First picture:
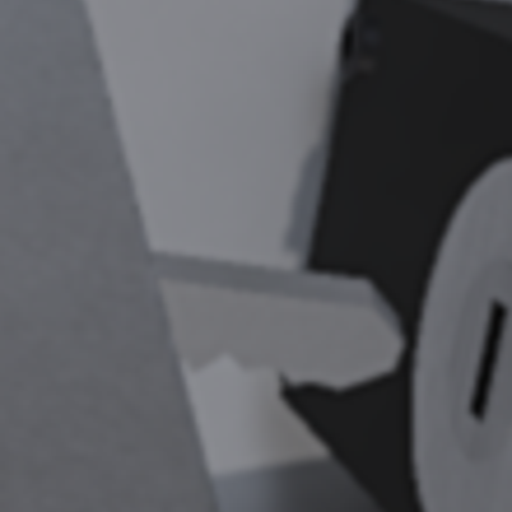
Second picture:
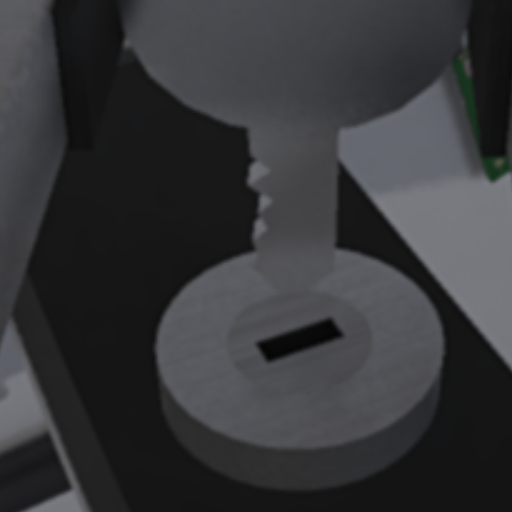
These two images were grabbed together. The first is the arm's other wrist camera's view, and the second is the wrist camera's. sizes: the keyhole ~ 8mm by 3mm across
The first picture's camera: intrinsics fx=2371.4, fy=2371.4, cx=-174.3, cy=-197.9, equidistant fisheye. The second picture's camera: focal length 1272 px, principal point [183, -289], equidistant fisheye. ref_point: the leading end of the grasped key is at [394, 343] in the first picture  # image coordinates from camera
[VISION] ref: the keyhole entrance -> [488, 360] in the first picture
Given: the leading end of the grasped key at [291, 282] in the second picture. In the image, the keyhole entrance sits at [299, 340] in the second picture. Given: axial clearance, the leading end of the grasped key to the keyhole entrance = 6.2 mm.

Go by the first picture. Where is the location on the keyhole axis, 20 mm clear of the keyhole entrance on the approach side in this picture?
[201, 328]
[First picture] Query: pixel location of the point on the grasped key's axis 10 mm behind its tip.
[252, 324]
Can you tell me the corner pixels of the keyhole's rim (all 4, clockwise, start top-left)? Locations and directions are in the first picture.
[493, 297], [509, 308], [483, 424], [468, 411]
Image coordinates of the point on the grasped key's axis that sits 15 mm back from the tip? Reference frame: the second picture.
[293, 159]
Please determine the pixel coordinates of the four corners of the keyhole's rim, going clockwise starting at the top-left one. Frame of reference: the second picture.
[254, 342], [331, 317], [345, 337], [267, 363]
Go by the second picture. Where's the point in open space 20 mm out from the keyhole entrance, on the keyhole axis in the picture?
[299, 182]
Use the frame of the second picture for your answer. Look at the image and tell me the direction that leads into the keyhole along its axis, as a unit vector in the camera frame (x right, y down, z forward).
[0.06, 0.95, 0.32]
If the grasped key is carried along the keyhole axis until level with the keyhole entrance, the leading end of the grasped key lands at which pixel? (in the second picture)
[292, 327]
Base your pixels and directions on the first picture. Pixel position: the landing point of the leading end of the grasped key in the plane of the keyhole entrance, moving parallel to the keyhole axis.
[479, 352]
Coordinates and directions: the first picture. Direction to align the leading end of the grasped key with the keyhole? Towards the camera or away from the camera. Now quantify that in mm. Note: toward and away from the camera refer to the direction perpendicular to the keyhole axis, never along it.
1.8 mm towards
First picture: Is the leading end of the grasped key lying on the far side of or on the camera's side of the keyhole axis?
far side
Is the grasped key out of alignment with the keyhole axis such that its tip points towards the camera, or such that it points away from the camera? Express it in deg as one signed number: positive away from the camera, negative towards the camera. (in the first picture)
0.3
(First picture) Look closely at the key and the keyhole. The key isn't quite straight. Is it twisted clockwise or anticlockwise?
clockwise
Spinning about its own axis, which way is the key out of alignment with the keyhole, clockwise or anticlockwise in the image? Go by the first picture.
It's out clockwise.
